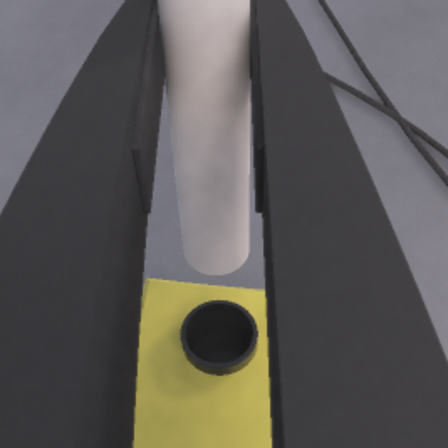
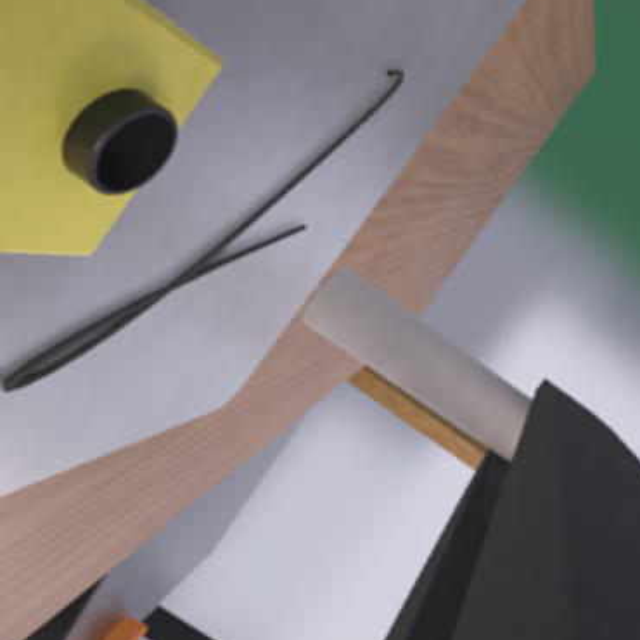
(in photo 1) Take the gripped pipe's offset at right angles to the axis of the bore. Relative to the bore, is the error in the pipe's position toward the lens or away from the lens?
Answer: Away from the lens

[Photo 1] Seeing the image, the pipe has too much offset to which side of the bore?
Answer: The right

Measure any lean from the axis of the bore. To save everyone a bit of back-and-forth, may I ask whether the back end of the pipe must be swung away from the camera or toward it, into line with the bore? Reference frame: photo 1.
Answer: Toward

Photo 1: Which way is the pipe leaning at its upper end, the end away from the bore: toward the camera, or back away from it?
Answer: Back away from it

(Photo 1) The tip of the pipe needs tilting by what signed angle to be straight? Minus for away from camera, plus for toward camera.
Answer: -5°
